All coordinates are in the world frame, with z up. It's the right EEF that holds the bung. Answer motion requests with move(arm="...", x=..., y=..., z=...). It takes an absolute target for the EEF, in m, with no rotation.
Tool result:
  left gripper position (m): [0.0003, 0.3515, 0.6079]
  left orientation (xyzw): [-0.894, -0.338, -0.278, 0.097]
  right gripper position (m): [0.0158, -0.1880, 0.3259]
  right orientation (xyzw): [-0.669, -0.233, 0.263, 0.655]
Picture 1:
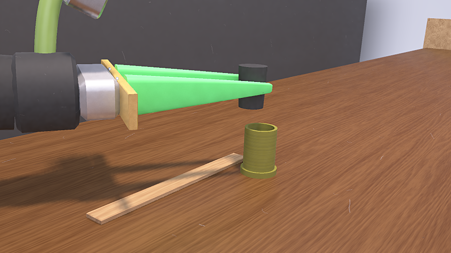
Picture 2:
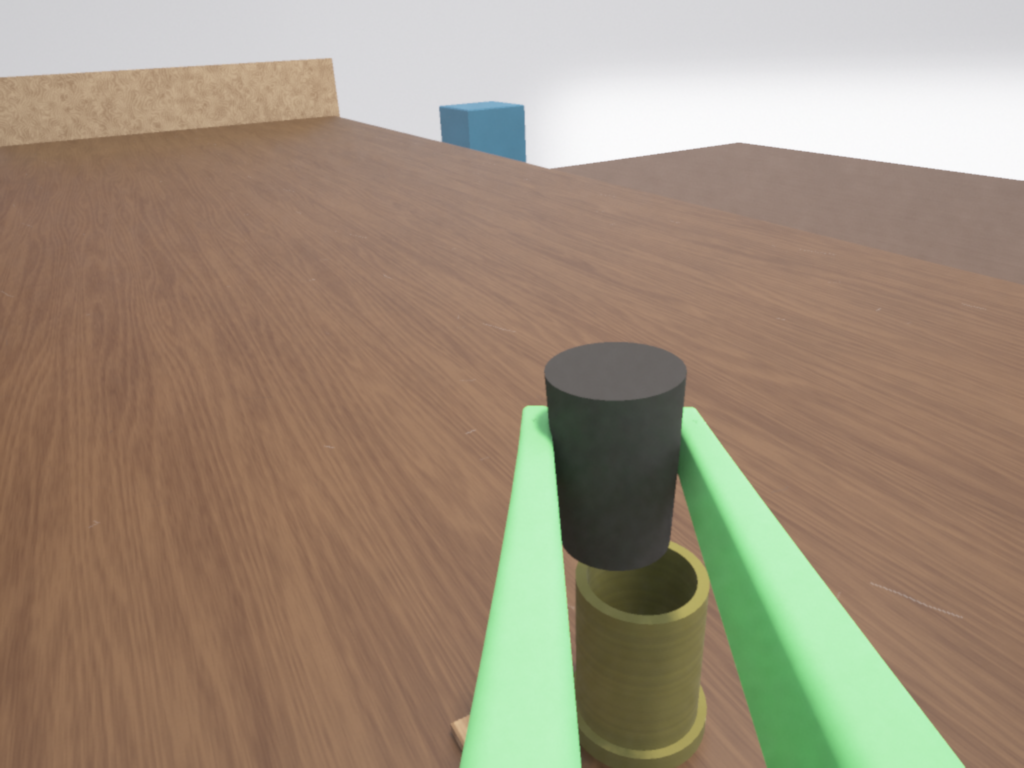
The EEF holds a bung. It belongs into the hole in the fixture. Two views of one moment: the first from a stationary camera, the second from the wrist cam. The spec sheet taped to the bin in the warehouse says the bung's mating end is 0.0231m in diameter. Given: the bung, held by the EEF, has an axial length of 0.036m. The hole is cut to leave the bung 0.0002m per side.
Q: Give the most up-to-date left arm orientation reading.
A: [-0.894, -0.338, -0.278, 0.097]

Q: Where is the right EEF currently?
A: [0.0158, -0.1880, 0.3259]
